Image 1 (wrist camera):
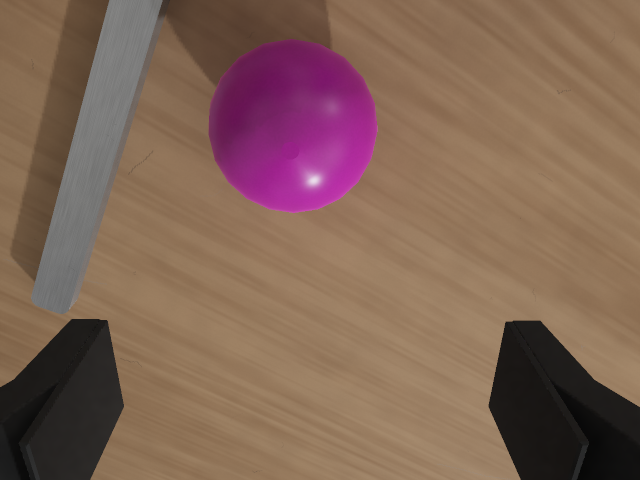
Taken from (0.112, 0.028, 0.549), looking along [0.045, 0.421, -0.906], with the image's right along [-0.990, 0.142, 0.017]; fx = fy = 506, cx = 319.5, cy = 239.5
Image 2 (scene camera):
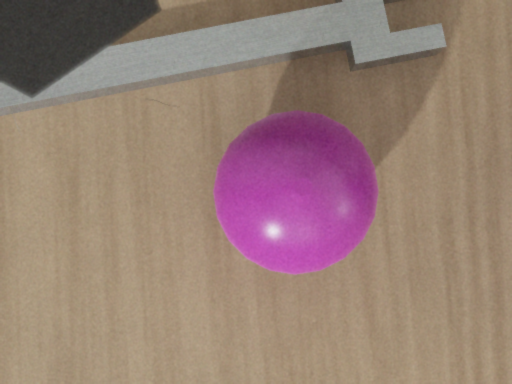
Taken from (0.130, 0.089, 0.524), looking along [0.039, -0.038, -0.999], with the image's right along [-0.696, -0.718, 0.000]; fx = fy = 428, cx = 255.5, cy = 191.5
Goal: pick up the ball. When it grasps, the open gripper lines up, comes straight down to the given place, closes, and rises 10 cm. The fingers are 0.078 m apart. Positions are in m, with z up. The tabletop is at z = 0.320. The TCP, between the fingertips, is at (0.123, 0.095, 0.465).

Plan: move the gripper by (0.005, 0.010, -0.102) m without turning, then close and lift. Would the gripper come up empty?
Yes

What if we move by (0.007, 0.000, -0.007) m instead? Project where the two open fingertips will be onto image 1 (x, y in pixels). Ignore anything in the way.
(95, 347) and (452, 348)

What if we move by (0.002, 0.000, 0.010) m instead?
(86, 399) and (500, 399)

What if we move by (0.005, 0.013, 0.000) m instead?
(114, 416) and (473, 415)
